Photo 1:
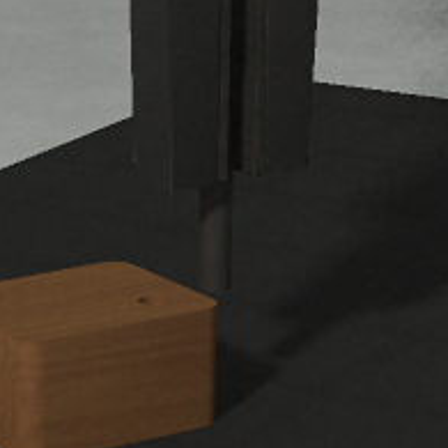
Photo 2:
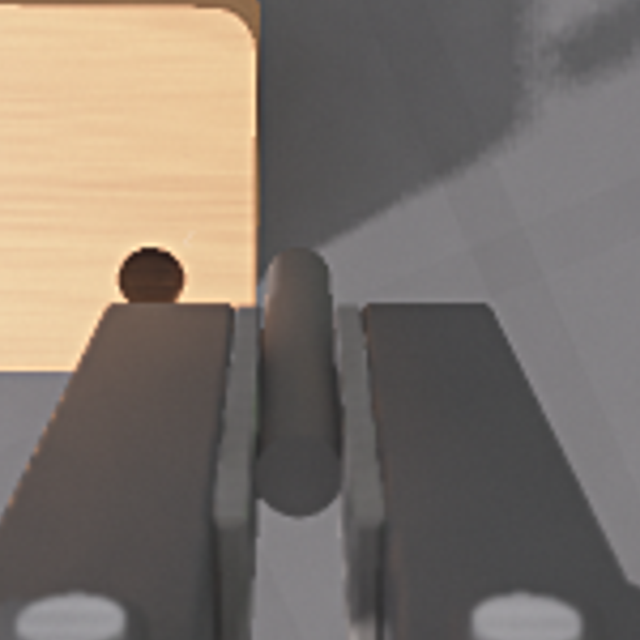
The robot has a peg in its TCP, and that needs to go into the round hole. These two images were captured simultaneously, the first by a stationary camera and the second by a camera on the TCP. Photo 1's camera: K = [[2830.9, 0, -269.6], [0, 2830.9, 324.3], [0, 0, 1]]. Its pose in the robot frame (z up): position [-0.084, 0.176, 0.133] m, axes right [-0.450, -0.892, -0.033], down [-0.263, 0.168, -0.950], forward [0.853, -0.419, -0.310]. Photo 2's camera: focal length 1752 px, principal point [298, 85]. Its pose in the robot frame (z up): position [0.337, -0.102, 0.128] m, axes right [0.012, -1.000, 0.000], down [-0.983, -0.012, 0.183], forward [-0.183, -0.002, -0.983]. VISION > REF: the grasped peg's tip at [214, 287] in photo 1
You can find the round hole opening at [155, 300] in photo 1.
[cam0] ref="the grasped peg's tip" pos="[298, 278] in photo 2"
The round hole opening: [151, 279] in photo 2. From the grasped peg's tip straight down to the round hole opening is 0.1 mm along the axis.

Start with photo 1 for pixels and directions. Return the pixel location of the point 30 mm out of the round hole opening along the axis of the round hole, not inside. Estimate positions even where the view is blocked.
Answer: [157, 128]

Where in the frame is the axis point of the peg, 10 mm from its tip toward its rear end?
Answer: [215, 231]

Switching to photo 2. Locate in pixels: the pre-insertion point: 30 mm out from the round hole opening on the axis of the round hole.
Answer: [115, 408]

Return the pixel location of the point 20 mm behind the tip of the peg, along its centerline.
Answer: [298, 357]

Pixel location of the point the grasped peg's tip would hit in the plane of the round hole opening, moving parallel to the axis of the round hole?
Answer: [298, 278]

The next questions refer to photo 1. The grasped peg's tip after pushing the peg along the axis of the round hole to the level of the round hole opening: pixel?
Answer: [214, 288]

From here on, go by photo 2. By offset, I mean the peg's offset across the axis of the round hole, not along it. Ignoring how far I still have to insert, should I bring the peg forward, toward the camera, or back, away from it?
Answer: I should bring it back.

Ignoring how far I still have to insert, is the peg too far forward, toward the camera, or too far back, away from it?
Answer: It's too far forward.

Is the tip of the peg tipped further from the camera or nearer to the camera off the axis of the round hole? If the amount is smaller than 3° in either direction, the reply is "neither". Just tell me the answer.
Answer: neither

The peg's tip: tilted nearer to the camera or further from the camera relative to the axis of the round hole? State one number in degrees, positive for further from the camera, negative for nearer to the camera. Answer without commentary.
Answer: 0.0
